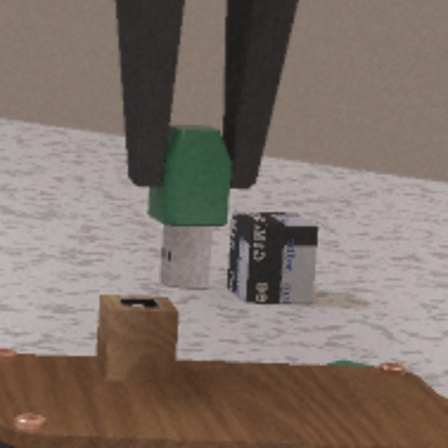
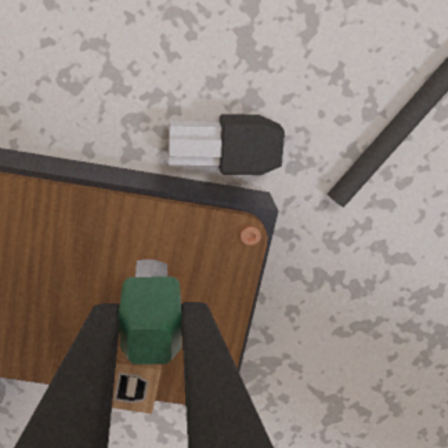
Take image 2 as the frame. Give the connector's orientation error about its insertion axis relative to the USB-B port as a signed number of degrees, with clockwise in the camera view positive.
-11°

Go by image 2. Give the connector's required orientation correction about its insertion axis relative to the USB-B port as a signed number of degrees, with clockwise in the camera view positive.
11°

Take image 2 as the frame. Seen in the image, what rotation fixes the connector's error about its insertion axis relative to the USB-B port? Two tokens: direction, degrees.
clockwise 11

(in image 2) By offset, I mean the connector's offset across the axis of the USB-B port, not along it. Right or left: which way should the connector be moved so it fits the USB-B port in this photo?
left

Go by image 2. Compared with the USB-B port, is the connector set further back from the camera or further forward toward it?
Further forward
